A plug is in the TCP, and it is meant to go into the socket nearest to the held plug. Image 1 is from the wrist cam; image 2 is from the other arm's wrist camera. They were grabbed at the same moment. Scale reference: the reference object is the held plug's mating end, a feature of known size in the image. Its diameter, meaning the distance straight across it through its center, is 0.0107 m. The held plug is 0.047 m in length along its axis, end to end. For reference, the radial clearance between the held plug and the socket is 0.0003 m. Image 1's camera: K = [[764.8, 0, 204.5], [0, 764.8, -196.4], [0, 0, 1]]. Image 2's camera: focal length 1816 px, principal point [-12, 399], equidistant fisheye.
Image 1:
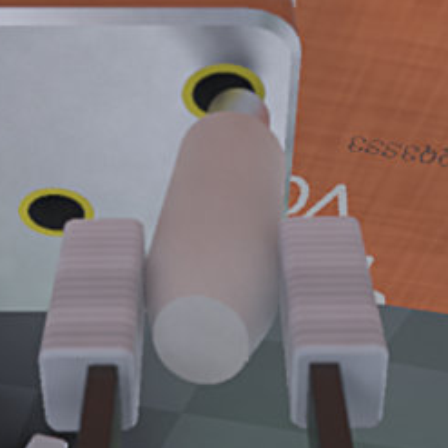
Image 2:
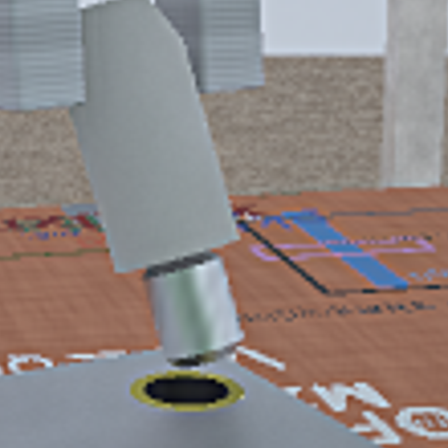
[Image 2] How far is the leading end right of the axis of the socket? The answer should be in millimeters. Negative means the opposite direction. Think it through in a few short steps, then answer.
Leading end at [207, 360], socket at [186, 390]
Gap along the axis ≈ 3.8 mm
Pushed straight in, it lands at [206, 388]
Its miss has a component of 19.5 px right
Scale that way ≈ 7.74 px/mm
Offset = 19.5 / 7.74 = 2.5 mm
Final answer: 2.5
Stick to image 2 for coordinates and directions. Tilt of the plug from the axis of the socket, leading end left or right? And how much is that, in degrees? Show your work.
Leading end at [207, 360]
30 mm back along its center line: [143, 135]
If it were straight, that would be at [212, 131]
The difference has a component of 69.8 px left
At about 7.96 px/mm, that's 69.8 / 7.96 = 8.8 mm
Its tail end leans asin(8.8 / 30) = 17° that way, so its leading end points right
Final answer: right, 17 degrees
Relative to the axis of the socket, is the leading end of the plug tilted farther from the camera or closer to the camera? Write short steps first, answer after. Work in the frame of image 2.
If it were straight, the plug would be seen about 71° from end-on
It's seen about 84° from end-on
Its tail end leans 84 - 71 = 13° farther from the camera, so its leading end points closer to the camera
Final answer: closer
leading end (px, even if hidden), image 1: [239, 113]
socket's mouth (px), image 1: [223, 94]
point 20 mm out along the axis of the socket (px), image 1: [226, 199]
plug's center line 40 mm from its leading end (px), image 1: [209, 289]
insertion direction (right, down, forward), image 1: [0.00, -0.46, 0.89]
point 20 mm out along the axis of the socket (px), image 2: [190, 240]
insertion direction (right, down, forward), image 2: [0.01, 0.94, 0.35]
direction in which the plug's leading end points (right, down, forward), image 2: [0.28, 0.96, 0.10]
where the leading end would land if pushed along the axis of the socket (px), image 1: [239, 96]
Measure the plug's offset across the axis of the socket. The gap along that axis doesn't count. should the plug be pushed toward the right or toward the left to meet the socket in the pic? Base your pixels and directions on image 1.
toward the left
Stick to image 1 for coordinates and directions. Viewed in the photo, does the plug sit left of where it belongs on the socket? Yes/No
No
